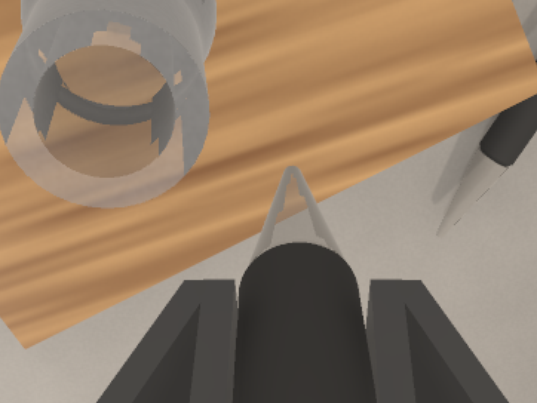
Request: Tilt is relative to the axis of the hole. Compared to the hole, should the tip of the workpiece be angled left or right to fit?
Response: Left.

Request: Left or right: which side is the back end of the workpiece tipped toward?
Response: Left

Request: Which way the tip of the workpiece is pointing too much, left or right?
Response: It points too much to the right.

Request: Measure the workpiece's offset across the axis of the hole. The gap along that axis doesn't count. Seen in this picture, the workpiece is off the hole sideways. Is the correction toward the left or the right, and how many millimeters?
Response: Toward the left, 16.9 mm

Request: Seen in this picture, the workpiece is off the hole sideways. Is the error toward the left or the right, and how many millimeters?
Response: Toward the right, 16.9 mm

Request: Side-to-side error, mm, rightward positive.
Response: 16.9 mm

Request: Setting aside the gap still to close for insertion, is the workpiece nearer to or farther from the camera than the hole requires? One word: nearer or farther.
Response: farther

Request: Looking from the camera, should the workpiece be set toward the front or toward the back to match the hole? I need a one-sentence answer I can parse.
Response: It should be set toward the front.
